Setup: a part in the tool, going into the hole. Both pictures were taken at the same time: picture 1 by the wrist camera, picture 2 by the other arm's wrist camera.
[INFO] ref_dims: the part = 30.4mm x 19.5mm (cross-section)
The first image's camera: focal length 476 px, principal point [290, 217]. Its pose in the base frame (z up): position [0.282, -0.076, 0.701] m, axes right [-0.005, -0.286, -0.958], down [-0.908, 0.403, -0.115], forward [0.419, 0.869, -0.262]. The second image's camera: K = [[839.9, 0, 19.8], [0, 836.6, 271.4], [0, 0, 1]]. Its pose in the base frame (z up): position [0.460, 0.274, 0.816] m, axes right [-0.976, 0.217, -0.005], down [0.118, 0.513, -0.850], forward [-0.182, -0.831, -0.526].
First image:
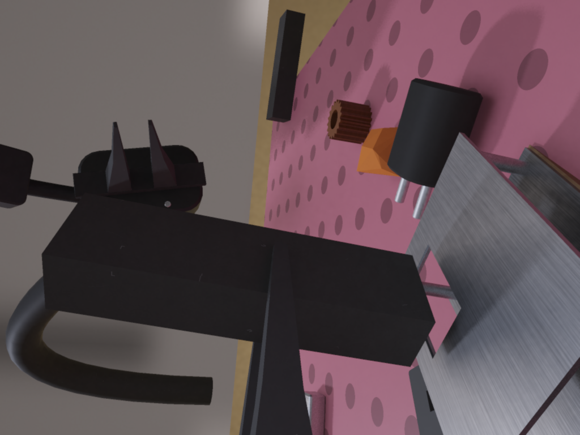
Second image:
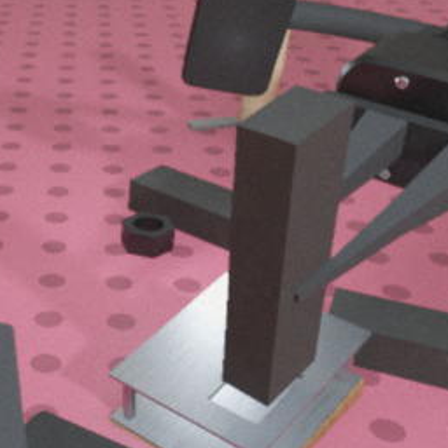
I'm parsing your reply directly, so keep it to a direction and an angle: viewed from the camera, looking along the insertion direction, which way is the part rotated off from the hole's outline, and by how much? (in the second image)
clockwise 3°

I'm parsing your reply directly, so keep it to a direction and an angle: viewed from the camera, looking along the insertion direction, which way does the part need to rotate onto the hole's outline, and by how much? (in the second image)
counterclockwise 3°

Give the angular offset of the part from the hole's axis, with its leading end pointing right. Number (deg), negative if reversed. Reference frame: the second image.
1

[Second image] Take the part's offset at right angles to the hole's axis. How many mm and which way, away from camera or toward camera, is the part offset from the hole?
2.4 mm away from the camera.

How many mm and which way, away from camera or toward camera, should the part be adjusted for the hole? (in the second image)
2.4 mm toward the camera.

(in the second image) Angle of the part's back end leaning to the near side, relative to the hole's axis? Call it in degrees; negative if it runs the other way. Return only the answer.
2

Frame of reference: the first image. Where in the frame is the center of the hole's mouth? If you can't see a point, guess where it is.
[430, 298]

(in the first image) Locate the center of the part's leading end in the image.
[411, 308]

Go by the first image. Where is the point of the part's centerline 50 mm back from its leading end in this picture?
[257, 281]

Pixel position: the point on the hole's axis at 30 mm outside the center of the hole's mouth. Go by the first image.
[342, 284]

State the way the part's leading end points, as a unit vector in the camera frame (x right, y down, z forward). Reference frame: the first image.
[0.97, 0.19, 0.13]

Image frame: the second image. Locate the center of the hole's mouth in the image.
[256, 387]

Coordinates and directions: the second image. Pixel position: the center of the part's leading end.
[268, 370]

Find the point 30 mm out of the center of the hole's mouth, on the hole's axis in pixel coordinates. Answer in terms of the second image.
[262, 326]

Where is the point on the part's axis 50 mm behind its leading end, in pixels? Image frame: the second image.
[279, 265]

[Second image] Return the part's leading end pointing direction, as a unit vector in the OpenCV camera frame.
[0.11, 0.78, 0.62]

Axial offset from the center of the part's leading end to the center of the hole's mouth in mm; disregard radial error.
6.8 mm

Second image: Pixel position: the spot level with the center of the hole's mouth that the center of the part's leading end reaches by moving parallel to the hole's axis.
[266, 384]

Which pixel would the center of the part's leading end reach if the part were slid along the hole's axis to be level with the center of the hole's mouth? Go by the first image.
[431, 311]

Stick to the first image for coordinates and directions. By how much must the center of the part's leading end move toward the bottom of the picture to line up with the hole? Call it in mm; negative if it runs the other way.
-4.1
